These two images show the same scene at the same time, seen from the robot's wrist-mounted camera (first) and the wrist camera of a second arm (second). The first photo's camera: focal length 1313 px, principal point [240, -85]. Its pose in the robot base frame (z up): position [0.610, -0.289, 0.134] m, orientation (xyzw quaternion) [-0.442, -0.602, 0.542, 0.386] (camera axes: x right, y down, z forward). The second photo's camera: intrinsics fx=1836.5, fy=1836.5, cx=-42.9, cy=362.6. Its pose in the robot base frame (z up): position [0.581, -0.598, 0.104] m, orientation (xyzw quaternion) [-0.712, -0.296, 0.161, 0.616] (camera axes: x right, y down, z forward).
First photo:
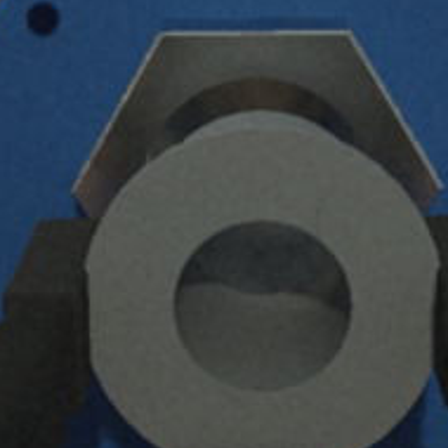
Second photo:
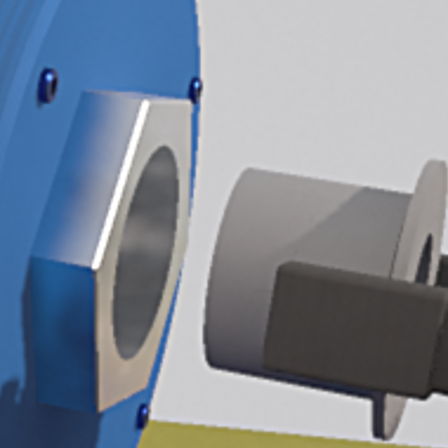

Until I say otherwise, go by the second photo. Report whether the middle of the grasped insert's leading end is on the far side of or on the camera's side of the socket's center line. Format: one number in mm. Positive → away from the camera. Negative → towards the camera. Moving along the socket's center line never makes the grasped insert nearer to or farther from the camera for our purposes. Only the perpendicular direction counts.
0.7

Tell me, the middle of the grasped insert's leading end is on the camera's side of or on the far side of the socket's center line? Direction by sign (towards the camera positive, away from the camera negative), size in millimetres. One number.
-0.7
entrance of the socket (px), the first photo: [256, 190]
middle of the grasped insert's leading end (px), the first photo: [261, 222]
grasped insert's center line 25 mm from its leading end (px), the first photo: [262, 293]
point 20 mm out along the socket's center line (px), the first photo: [256, 237]
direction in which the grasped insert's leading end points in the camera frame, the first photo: [0.01, -0.11, 0.99]
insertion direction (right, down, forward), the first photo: [0.01, -0.11, 0.99]
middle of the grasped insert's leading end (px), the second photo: [232, 268]
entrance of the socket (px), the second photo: [146, 253]
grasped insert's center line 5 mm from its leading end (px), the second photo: [263, 274]
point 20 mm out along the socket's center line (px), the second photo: [269, 275]
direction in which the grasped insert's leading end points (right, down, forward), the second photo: [-0.92, -0.19, 0.33]
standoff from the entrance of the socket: 13.9 mm
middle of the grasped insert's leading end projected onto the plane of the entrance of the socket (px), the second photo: [148, 253]
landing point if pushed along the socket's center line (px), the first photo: [261, 190]

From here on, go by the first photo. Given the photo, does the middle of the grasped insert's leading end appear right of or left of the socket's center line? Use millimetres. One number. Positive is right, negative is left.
0.7

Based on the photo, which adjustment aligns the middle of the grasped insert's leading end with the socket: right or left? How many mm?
left, 0.7 mm
